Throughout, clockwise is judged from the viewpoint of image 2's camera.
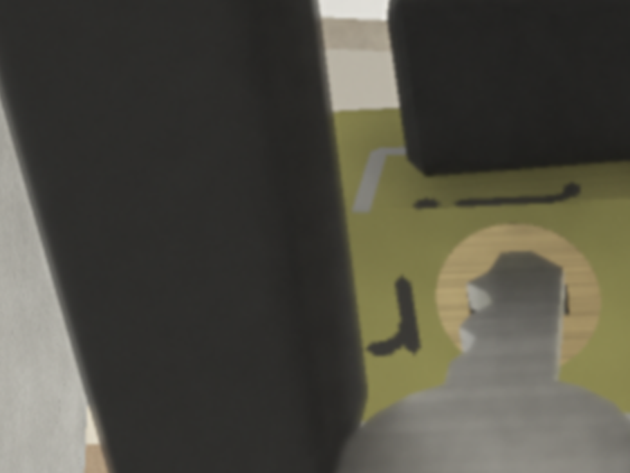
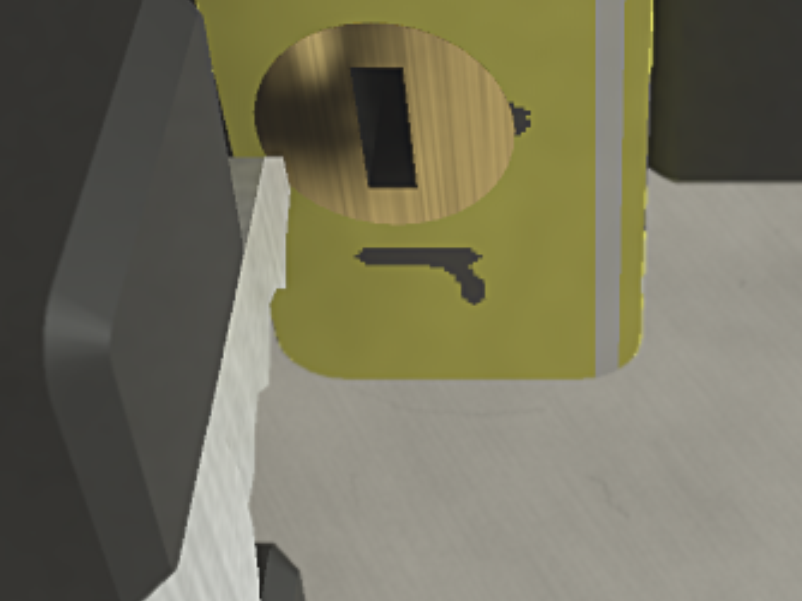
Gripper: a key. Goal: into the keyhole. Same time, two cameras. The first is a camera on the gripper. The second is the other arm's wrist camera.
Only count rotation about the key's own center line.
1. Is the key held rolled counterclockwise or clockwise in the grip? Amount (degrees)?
counterclockwise, 4 deg
